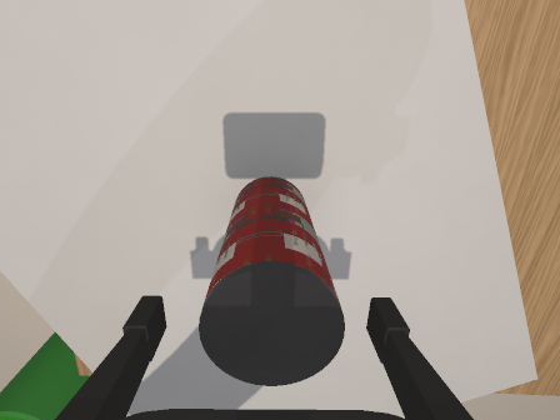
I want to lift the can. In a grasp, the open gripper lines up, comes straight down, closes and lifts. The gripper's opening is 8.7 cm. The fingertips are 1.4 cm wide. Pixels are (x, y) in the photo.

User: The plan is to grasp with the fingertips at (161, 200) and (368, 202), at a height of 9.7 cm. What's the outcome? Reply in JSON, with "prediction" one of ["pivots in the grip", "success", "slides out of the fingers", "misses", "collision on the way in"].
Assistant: {"prediction": "misses"}
